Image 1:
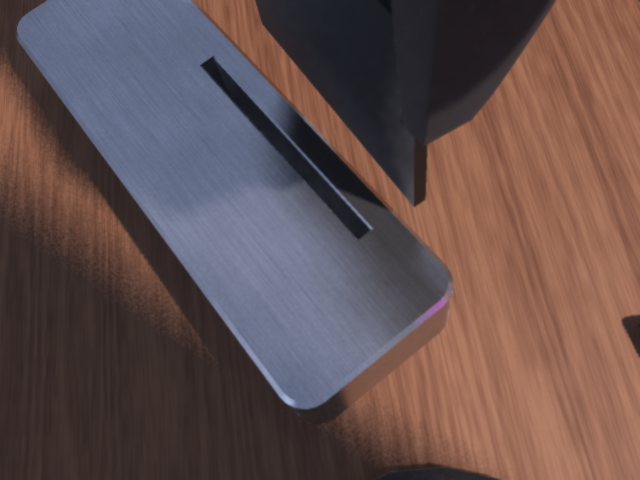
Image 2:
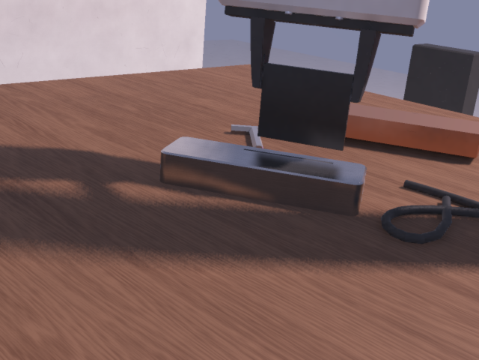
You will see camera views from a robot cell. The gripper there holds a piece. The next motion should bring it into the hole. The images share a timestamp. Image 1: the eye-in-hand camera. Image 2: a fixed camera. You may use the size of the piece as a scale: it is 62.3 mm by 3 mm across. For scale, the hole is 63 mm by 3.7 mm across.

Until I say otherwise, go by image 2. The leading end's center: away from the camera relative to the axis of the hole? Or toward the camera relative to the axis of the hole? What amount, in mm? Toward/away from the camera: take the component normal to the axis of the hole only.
Away, 13.1 mm
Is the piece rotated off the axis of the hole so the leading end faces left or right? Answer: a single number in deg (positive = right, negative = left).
0.0
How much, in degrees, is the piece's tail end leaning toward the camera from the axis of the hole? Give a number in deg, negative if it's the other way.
0.1
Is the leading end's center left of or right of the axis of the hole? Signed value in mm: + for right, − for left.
7.3
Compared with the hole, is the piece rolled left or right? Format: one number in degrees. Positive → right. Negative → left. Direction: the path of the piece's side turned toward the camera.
-4.4
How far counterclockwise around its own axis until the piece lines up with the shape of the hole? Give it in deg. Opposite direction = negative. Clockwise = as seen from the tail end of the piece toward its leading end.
4.4
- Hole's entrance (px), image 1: (279, 140)
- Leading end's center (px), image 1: (337, 105)
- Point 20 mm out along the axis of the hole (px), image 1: (262, 90)
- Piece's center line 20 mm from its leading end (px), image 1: (327, 48)
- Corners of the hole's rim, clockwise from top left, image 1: (201, 65), (213, 57), (370, 228), (357, 238)
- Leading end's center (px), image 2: (299, 143)
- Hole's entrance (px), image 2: (287, 155)
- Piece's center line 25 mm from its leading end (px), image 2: (303, 108)
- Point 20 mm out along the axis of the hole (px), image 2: (290, 127)
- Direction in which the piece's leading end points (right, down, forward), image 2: [-0.08, 0.94, 0.34]
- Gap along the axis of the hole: 6.3 mm
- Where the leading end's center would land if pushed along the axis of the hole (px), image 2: (298, 151)
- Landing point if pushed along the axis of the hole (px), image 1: (340, 120)
